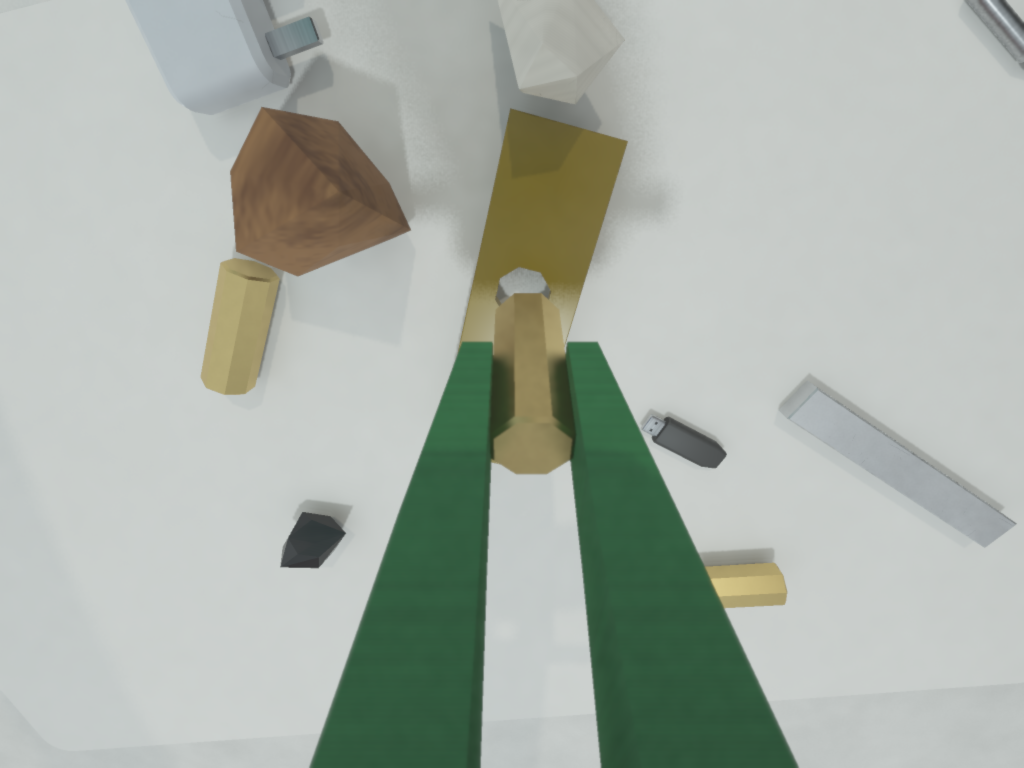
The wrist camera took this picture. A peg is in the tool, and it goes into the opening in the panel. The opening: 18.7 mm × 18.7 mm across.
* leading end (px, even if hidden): [527, 318]
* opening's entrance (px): [522, 295]
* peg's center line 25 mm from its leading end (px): [529, 373]
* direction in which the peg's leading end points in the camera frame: [0.00, -0.65, 0.76]
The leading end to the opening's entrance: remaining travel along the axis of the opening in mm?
Unclear when looking along the axis: about 30 to 49 mm. A look from the side would help.
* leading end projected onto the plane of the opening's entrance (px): [528, 292]
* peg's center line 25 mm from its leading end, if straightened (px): [525, 347]
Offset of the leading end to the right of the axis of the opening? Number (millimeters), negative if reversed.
+2
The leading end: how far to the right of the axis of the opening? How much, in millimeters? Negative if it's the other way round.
+2
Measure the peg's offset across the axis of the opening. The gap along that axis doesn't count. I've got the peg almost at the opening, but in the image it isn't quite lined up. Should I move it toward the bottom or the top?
bottom
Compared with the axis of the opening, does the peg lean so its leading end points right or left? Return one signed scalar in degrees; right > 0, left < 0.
-2
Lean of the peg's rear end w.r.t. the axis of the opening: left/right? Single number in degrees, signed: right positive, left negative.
+2
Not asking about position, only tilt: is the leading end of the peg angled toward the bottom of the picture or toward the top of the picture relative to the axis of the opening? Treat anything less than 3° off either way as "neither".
up
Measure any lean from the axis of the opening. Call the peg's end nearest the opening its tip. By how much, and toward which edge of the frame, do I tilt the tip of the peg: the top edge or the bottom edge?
17° toward the bottom edge
